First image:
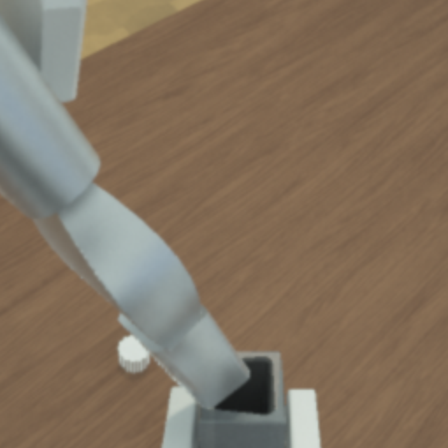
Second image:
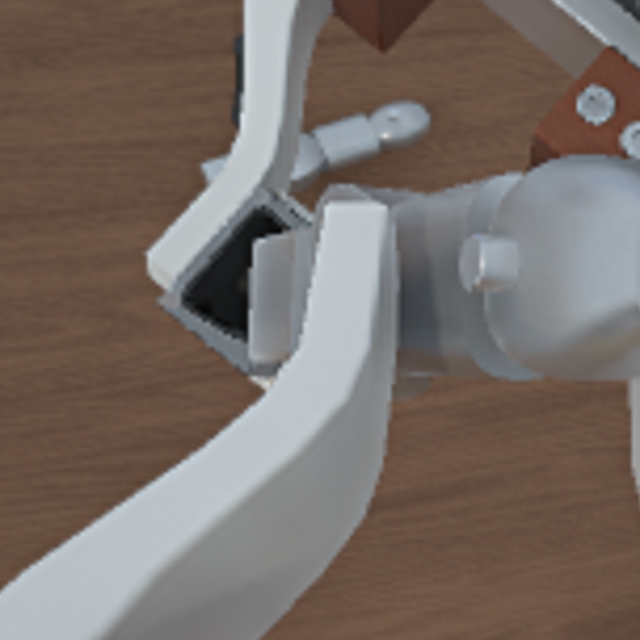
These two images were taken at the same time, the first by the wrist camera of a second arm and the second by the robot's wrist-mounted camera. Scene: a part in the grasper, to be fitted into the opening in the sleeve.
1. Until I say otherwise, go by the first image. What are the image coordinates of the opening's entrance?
[242, 383]
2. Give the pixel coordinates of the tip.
[208, 374]
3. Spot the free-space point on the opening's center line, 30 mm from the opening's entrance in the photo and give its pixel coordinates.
[243, 230]
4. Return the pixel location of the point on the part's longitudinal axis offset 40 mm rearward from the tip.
[70, 203]
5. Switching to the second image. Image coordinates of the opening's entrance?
[251, 277]
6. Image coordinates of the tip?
[287, 302]
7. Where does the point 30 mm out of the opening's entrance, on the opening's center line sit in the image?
[195, 247]
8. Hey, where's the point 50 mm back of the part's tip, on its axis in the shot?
[446, 285]
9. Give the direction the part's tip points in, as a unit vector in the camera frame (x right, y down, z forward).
[-0.50, 0.02, 0.87]
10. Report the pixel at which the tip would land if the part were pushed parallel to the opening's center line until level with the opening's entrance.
[291, 304]
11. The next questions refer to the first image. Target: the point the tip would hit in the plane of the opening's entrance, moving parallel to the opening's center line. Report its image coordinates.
[209, 385]
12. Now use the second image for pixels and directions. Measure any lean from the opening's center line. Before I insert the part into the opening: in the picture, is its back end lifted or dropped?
Dropped
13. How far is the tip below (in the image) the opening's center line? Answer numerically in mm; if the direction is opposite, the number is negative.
3.5
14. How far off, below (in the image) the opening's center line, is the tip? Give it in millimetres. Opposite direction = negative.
3.5
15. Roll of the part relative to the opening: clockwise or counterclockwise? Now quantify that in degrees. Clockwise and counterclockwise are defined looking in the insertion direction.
counterclockwise, 37.2 degrees
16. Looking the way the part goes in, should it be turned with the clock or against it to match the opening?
With it
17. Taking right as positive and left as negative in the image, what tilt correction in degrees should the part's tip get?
27.7°
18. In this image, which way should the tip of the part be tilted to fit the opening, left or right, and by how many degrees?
Right, 27.7 degrees
